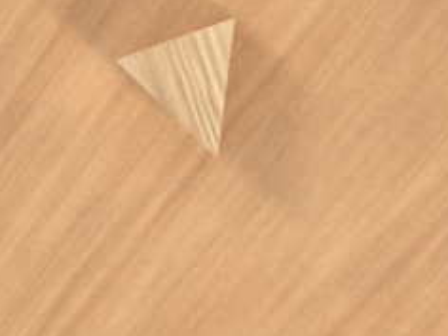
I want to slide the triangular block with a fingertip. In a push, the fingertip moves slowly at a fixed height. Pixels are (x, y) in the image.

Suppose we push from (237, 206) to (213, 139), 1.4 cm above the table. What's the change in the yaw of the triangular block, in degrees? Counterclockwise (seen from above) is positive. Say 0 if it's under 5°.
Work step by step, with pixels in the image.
In the image, it goes mostly up.
The center of mass is at (191, 77).
The push's line passes through the center of mass.
Pushing up, through the center of mass, slides it with almost no turn.
Answer: 0
